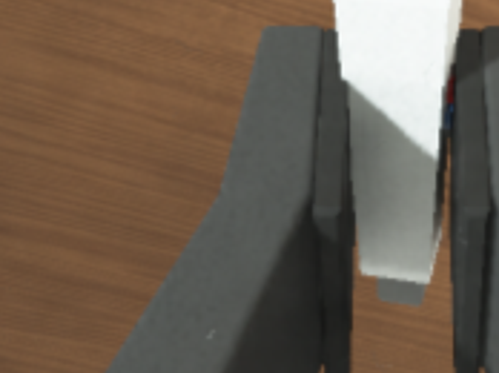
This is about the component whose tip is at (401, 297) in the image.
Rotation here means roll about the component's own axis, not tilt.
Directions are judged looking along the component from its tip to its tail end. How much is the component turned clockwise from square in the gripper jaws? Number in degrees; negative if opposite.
-11
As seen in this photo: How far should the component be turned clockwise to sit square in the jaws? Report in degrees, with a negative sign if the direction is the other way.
-11
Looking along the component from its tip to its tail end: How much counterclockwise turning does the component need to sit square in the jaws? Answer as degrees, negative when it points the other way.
-11
